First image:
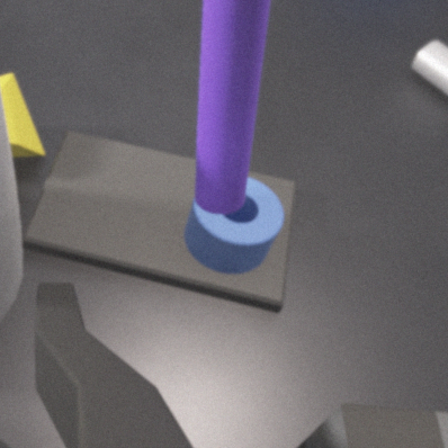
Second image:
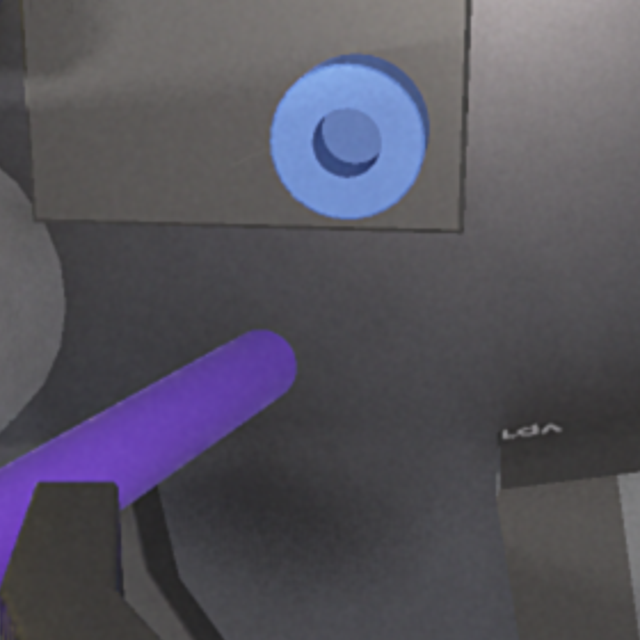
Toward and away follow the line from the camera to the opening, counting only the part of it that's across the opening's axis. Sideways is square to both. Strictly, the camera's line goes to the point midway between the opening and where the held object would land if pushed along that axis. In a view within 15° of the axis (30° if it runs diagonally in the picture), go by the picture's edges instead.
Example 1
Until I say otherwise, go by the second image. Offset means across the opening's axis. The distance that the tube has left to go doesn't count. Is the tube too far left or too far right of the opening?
left
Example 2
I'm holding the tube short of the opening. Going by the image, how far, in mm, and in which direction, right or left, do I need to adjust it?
8.3 mm, right
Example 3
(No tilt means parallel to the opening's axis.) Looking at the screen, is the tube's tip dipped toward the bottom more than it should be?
Yes
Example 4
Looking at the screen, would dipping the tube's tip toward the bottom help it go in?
No
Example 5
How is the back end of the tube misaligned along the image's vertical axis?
Tilted up
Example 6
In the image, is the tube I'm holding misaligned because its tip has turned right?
Yes
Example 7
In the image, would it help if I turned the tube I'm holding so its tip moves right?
No
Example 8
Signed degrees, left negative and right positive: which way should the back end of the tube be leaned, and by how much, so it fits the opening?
+10°
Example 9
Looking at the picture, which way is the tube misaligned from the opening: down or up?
Down
